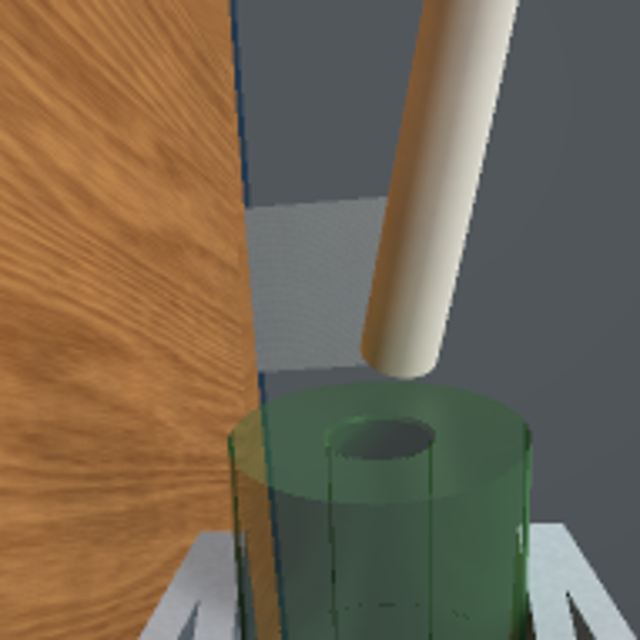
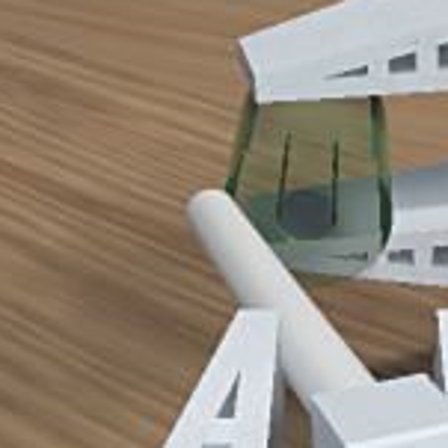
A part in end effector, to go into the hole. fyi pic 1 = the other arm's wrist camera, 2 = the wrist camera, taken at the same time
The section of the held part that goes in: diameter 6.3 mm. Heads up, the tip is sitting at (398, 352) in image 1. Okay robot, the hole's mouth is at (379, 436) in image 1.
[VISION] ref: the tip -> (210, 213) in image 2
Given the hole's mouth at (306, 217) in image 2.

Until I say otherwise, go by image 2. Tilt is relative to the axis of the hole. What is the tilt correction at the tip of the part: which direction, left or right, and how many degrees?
Right, 18°
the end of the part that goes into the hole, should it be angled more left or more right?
right
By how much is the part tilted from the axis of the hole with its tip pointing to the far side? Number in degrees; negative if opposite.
13
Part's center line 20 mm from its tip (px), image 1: (442, 142)
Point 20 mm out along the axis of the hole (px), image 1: (372, 168)
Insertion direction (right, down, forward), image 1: [0.03, 0.99, 0.16]
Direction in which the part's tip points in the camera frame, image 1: [-0.14, 0.86, 0.48]
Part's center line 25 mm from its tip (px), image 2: (263, 288)
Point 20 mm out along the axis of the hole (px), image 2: (299, 306)
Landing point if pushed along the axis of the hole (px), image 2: (212, 204)
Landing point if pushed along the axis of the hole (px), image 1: (399, 376)
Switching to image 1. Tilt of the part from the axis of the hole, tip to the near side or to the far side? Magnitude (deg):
20° to the far side
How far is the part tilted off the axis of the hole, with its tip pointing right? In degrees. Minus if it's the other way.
-10
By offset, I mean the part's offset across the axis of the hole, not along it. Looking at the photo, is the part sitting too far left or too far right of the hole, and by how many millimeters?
Too far right, 1.6 mm
